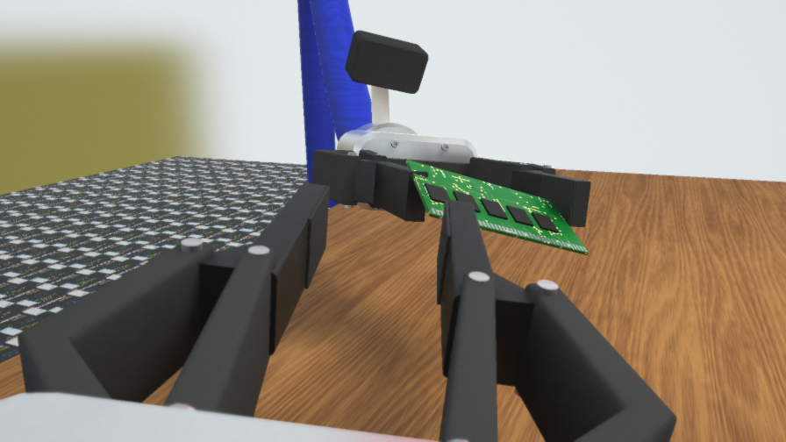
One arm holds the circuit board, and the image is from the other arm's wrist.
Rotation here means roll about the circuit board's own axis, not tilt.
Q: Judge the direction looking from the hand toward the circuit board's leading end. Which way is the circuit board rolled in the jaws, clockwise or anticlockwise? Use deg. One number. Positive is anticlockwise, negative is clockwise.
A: +13
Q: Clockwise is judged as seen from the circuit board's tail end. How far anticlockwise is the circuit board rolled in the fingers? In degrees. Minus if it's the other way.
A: +13
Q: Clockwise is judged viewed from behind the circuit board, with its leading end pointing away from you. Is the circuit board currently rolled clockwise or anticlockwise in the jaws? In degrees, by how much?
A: Anticlockwise, 13 degrees
